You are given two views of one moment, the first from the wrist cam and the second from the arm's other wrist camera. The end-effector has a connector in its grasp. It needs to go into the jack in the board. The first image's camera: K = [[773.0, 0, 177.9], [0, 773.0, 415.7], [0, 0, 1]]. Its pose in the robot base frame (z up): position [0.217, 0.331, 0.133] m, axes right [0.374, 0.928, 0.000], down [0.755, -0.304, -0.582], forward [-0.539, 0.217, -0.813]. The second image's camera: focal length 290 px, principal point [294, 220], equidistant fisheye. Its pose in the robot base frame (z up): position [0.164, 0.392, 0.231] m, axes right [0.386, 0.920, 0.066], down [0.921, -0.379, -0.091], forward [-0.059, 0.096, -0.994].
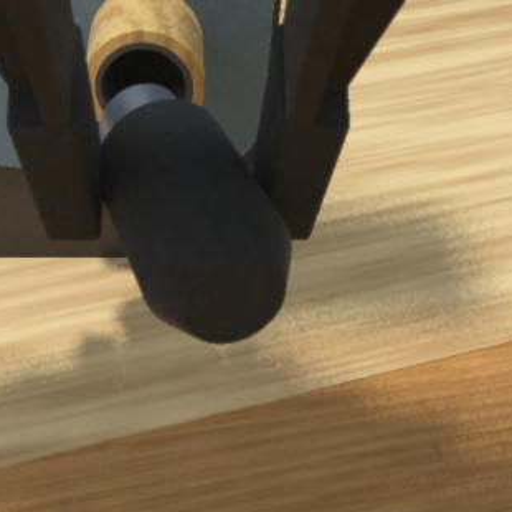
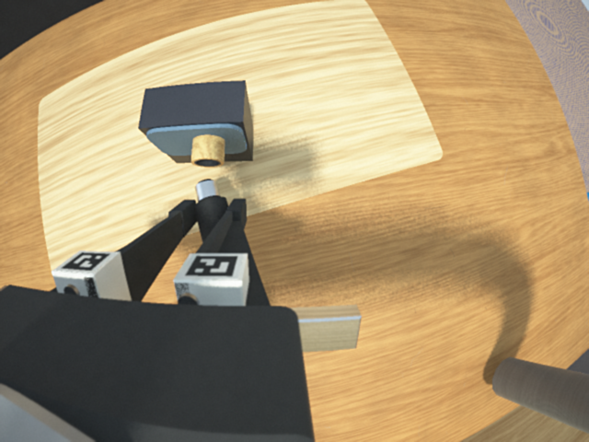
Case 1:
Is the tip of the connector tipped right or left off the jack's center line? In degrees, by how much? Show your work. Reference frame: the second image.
Tip at [205, 182]
20 mm back along its center line: [212, 212]
If it were straight, that would be at [204, 214]
The difference has a component of 8.4 px right
At about 1.64 px/mm, that's 8.4 / 1.64 = 5.1 mm
Its rear end leans asin(5.1 / 20) = 15° that way, so its tip points left
So: 15 deg left

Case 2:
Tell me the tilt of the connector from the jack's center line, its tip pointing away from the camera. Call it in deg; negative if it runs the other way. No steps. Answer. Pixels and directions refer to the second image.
+9

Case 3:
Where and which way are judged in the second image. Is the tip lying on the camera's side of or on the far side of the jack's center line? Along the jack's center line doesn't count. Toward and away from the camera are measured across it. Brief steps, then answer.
The second image: tip at [205, 182], jack at [207, 163]
The first image: tip at [139, 121], jack at [144, 90]
Let g be the gap along the axis, d the offset away from the second image's camera, and s the offset to the right in the second image
s ≈ -1.0 mm
In the second image it looks 11.9 mm out along the axis: 0.96 g + 0.28 d = 11.9
In the first image it looks 4.7 mm out along the axis: 0.52 g + 0.84 d + 0.14 s = 4.7
Solving: g = 13.1 mm, d = -2.3 mm
So: Camera's side
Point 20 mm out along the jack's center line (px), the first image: [140, 160]
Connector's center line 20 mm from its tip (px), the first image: [173, 186]
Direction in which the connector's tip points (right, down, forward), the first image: [-0.29, -0.72, 0.63]
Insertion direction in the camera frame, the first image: [0.00, -0.81, 0.58]
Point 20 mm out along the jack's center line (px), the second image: [206, 194]
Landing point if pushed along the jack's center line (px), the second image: [206, 161]
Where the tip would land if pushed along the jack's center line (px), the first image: [141, 76]

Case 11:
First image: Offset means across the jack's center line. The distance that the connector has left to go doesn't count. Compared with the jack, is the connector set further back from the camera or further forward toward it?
Further forward

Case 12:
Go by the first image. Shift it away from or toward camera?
Away

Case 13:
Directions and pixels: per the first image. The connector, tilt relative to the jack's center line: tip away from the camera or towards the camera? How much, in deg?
7 deg away

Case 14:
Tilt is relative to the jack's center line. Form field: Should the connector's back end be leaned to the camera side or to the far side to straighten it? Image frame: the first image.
The back end should be leaned 7° to the far side.
